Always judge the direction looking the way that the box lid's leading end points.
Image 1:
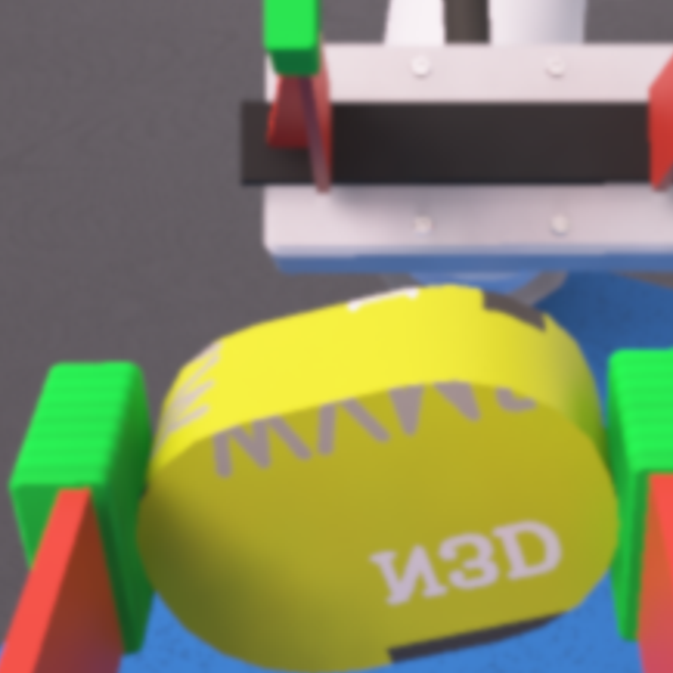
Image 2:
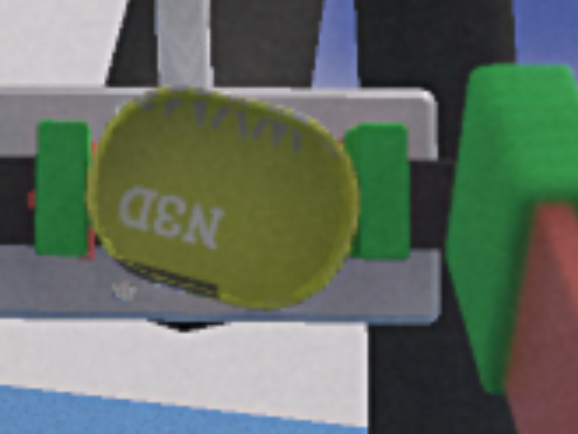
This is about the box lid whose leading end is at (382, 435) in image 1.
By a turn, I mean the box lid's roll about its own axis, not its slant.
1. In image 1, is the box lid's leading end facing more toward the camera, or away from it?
away
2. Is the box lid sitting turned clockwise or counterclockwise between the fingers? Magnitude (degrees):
counterclockwise, 14°
